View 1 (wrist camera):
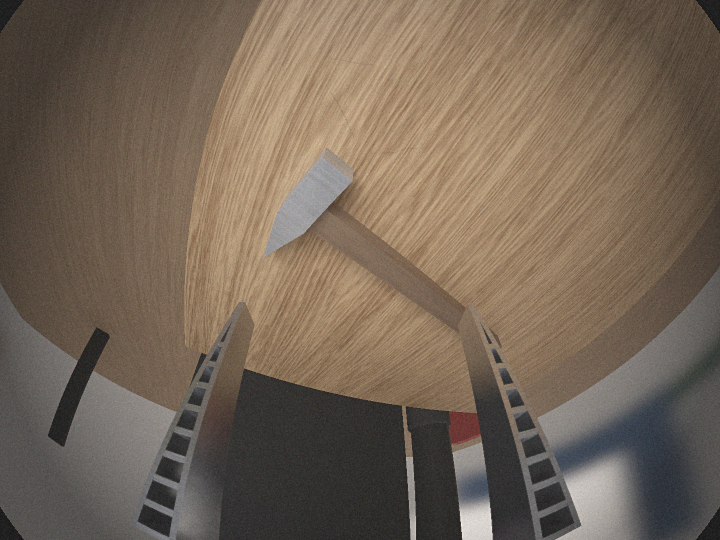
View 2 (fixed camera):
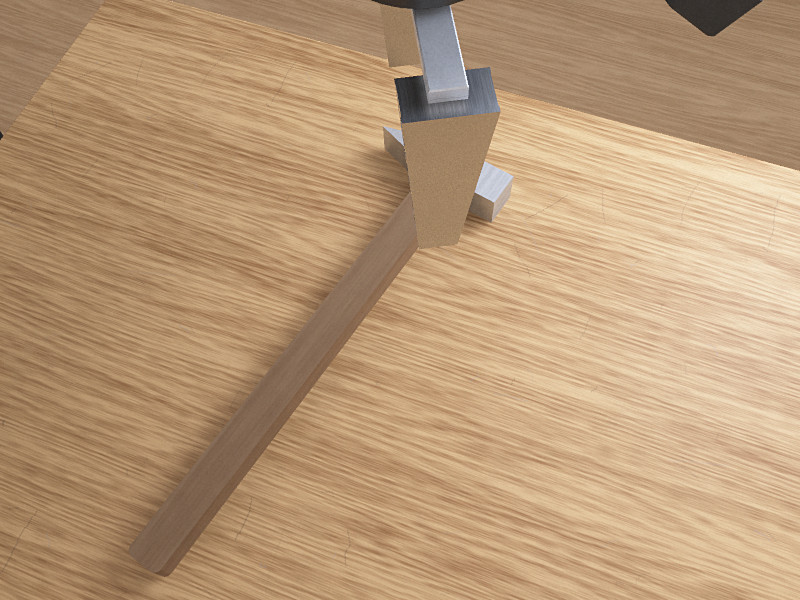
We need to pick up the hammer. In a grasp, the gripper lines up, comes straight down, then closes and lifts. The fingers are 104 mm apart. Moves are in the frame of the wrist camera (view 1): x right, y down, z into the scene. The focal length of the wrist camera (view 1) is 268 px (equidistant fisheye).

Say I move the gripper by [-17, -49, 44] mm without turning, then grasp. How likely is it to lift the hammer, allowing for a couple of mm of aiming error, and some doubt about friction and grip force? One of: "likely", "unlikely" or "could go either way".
likely
